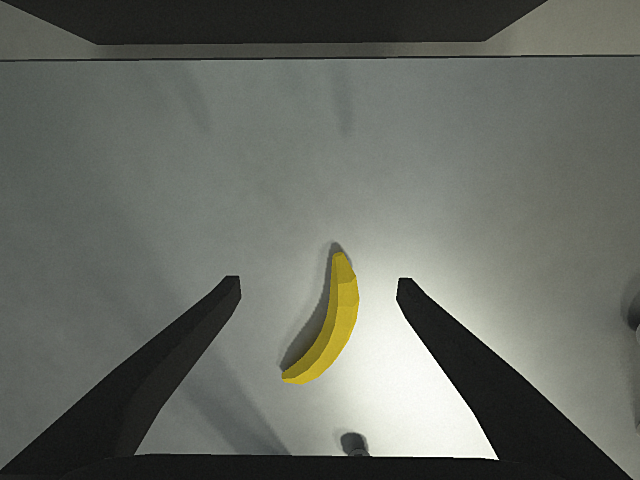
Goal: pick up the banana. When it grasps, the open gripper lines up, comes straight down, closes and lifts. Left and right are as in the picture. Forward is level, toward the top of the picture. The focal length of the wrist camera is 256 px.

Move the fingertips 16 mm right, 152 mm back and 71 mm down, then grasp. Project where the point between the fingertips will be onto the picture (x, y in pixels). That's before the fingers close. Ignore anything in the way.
(335, 381)

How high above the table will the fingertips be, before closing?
8 mm

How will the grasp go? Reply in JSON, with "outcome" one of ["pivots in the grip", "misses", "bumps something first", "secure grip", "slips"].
{"outcome": "bumps something first"}
